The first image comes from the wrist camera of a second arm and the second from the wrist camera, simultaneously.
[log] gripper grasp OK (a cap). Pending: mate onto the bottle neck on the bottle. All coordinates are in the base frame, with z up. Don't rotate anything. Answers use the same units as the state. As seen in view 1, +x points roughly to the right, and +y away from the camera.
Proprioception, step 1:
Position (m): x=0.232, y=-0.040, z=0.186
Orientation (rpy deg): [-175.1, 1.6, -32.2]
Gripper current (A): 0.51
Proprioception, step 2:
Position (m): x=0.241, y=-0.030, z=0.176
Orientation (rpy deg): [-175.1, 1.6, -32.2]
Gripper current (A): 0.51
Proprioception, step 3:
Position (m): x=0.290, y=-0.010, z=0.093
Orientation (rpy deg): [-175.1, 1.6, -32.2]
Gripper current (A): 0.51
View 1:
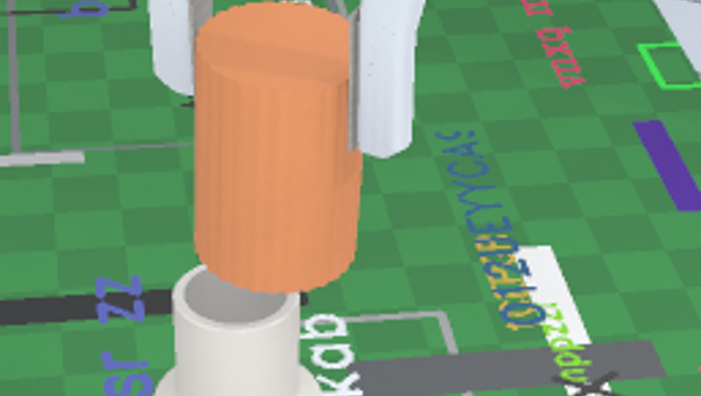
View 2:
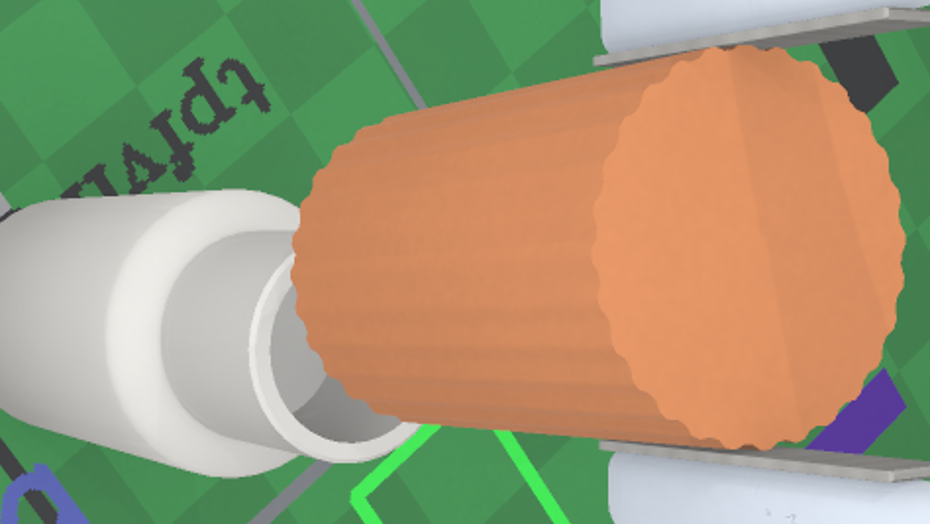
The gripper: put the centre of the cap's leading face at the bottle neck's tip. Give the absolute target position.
x=0.284, y=-0.007, z=0.083
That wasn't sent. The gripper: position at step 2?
x=0.241, y=-0.030, z=0.176
